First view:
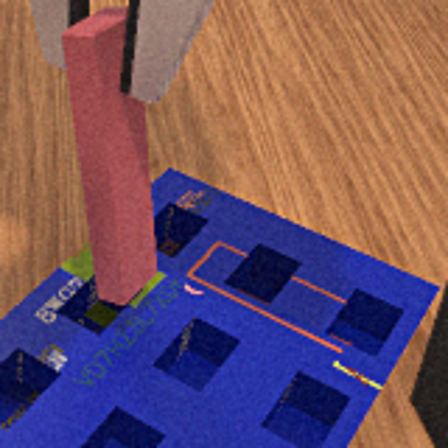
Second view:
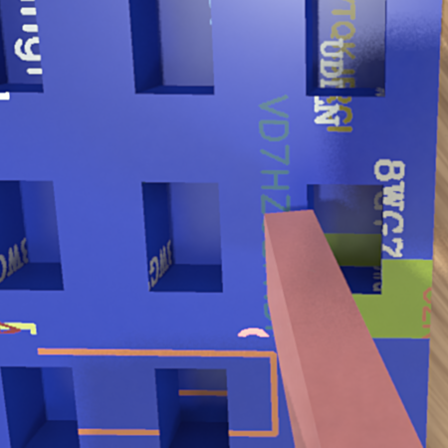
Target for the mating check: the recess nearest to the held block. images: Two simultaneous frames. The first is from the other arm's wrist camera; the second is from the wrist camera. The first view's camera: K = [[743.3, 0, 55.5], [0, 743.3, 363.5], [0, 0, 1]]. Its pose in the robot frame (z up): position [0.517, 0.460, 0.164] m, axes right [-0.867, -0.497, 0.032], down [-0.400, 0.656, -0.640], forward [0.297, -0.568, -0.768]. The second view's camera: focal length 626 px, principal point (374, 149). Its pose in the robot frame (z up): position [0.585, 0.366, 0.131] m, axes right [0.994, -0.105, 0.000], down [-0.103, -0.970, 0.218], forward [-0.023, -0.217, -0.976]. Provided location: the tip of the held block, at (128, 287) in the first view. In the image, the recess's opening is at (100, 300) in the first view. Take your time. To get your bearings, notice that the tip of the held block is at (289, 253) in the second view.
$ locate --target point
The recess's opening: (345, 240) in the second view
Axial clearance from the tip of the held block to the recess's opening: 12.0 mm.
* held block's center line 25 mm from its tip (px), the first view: (119, 202)
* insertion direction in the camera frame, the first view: [-0.03, 0.64, 0.77]
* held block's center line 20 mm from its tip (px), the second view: (306, 309)
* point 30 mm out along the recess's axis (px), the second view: (335, 313)
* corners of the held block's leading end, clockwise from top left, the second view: (268, 216), (307, 212), (309, 290), (271, 294)
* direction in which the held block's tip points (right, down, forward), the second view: [-0.25, -0.24, 0.94]
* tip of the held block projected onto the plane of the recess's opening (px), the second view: (297, 230)
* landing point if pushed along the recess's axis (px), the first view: (123, 319)
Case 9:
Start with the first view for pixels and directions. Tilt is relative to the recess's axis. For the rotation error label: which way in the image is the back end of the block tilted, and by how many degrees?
Left, 12°
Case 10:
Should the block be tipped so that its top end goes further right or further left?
right
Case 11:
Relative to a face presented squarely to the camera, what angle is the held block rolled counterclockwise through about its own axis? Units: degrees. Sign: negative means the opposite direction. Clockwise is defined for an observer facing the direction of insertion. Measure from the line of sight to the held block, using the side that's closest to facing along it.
-36
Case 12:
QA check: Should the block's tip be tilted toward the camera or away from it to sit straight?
The tip should be tilted 9° away from the camera.
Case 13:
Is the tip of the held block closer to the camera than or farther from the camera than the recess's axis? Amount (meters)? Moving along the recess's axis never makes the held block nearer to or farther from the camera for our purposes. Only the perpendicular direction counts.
0.0061 m closer
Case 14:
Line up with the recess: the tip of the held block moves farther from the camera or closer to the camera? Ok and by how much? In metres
0.0061 m farther
